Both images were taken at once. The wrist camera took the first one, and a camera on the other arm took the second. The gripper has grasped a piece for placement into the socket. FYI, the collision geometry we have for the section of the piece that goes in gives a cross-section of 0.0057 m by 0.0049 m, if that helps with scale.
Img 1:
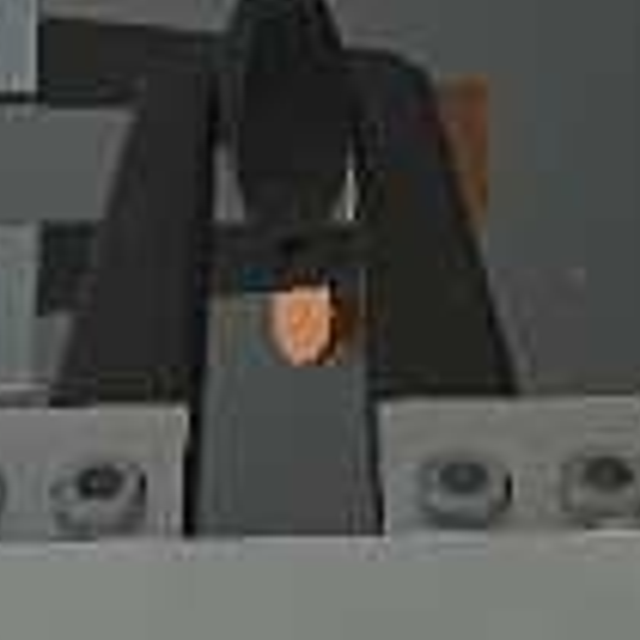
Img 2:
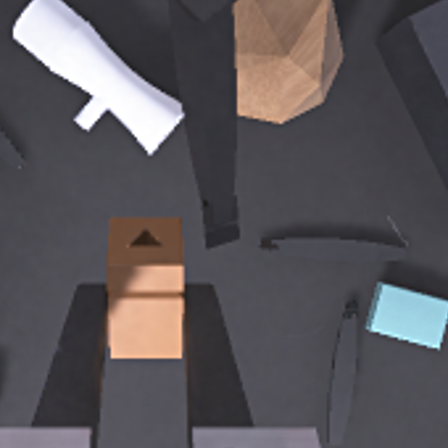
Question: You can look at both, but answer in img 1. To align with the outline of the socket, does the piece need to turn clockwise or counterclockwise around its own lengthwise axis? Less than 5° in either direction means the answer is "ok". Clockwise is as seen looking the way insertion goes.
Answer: clockwise

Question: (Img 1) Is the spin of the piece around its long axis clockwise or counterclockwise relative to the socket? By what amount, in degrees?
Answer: counterclockwise, 20°

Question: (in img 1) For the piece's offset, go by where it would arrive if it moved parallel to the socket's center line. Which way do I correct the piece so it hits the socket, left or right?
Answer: right

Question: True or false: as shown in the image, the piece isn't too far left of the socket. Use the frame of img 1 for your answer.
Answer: False

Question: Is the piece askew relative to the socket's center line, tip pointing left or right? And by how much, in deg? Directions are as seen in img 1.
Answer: 0°

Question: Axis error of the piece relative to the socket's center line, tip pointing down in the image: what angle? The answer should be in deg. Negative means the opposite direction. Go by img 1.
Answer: +6

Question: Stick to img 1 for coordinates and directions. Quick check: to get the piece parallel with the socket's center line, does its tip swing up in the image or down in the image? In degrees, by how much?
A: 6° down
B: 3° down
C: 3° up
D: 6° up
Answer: D

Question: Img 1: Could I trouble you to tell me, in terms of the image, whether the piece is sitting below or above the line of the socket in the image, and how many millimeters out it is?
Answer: Below, 11.9 mm
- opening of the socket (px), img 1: [419, 144]
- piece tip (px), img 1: [288, 242]
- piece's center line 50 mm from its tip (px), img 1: [284, 75]
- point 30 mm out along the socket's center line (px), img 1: [437, 81]
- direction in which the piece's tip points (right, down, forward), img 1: [0.00, 0.38, 0.93]
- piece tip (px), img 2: [218, 239]
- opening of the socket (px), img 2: [145, 239]
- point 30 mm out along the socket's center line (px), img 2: [143, 84]
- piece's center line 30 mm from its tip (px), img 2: [204, 60]
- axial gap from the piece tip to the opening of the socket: 10.7 mm
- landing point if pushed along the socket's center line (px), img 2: [215, 291]
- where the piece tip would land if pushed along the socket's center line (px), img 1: [289, 257]

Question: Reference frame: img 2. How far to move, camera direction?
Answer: 13.6 mm away from the camera.

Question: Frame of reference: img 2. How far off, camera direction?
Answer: 13.6 mm too close to the camera.
